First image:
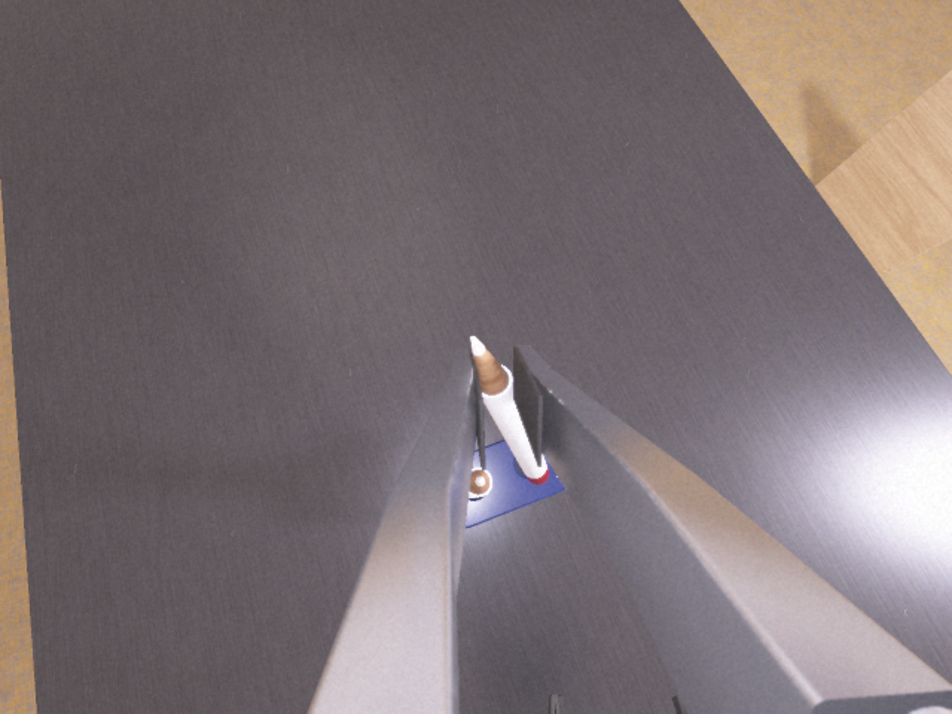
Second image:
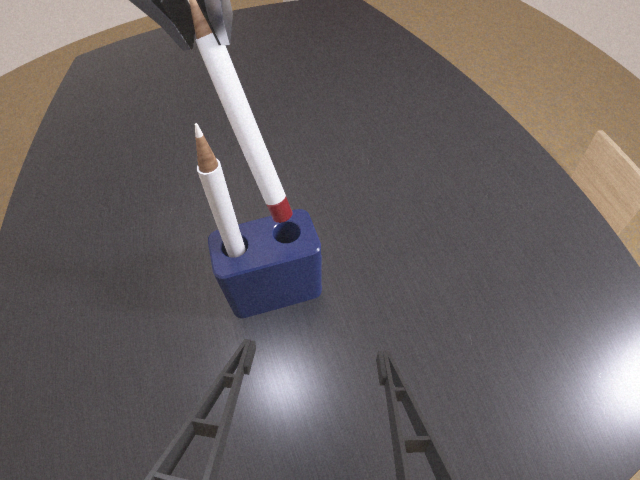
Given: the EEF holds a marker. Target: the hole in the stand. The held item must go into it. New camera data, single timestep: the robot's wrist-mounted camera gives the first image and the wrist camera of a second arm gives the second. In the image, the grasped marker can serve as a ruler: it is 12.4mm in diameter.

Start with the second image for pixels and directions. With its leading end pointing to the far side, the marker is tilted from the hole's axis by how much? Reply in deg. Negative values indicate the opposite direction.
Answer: -17
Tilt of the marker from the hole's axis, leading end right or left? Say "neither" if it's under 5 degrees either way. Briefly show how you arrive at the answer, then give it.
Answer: Leading end at (283, 217)
50 mm back along its center line: (252, 143)
If it were straight, that would be at (274, 152)
The difference has a component of 22.0 px left
At about 1.96 px/mm, that's 22.0 / 1.96 = 11.2 mm
Its tail end leans asin(11.2 / 50) = 13° that way, so its leading end points right
Final answer: Right
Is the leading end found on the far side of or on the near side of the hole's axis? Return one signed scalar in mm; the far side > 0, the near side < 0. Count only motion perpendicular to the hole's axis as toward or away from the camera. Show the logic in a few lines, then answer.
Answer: Leading end at (283, 217), hole at (286, 231)
Gap along the axis ≈ 23.6 mm
Pushed straight in, it lands at (286, 240)
Its miss has a component of 8.7 px to the near side
Scale that way ≈ 1.22 px/mm
Offset = 8.7 / 1.22 = 7.1 mm
Final answer: -7.1
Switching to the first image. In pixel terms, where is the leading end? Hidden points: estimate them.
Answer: (537, 473)
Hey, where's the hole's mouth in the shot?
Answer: (528, 462)
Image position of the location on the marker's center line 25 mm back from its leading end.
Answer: (531, 459)
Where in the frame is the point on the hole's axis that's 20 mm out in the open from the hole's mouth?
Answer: (534, 460)
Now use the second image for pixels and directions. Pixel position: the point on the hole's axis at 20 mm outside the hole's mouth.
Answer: (283, 212)
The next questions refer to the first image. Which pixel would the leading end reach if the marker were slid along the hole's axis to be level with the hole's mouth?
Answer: (530, 475)
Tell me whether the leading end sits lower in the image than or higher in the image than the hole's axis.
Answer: Lower
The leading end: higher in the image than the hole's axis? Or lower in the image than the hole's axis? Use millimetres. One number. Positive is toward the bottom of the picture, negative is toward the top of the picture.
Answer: 7.1
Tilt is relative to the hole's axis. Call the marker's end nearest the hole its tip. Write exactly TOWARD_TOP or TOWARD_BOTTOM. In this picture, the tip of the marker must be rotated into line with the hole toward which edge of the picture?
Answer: TOWARD_TOP
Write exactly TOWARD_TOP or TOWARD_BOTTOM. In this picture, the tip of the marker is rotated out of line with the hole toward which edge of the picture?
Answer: TOWARD_BOTTOM
